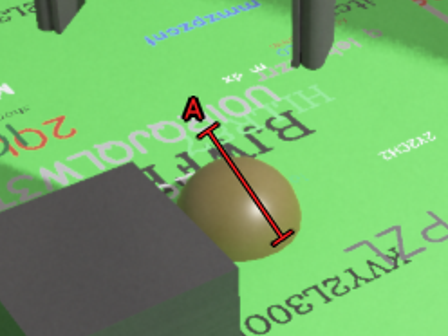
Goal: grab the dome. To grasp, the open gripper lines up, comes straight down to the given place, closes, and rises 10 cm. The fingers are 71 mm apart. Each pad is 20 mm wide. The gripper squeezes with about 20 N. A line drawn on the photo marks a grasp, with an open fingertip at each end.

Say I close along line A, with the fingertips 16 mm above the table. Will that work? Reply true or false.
false
